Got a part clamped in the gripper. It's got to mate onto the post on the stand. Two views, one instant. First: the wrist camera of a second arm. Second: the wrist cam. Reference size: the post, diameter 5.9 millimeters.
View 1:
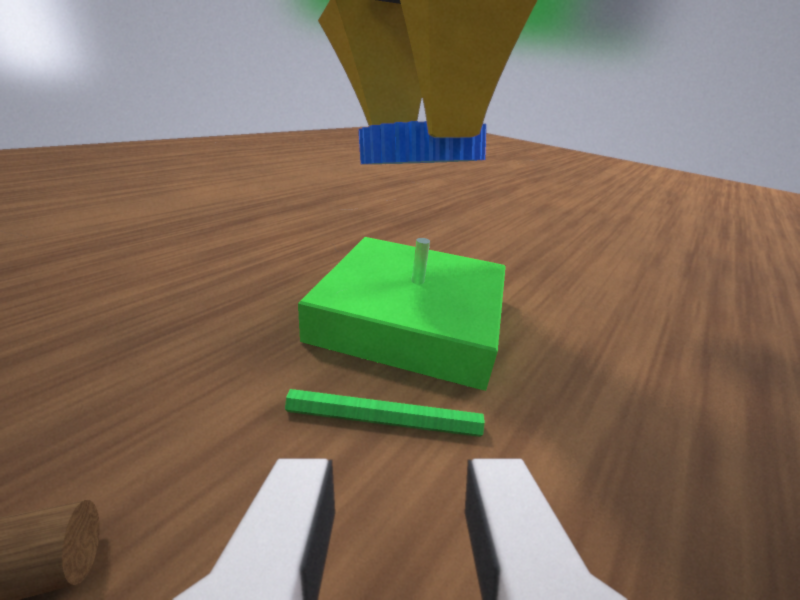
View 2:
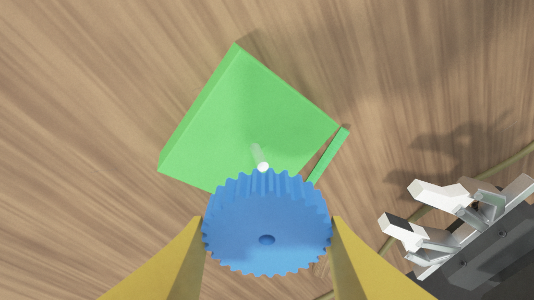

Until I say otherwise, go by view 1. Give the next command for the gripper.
Tilt the part's back end 8° right and 12° towards the camera, pivoting on its leading end. Shift the part 4 mm right and 4 mm towards the camera. Then push it straight on.
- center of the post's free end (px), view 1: (423, 240)
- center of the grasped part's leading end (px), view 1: (422, 162)
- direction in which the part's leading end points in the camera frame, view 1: [0.03, 0.94, 0.33]
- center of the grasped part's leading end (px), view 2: (266, 215)
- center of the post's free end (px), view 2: (262, 166)
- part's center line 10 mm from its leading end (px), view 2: (266, 235)
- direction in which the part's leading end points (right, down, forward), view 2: [0.00, -0.55, 0.84]
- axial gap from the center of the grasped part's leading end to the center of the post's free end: 31 mm
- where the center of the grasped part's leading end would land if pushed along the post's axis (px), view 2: (251, 171)
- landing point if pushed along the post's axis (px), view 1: (413, 235)
